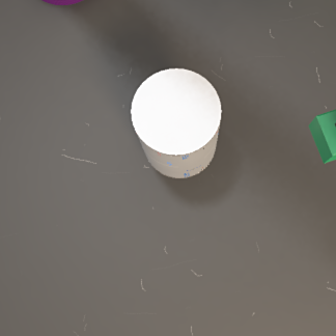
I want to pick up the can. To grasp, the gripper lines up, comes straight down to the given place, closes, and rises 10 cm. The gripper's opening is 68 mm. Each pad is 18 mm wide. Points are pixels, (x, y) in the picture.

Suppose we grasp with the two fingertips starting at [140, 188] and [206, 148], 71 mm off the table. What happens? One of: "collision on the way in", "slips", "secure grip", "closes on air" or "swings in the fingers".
collision on the way in
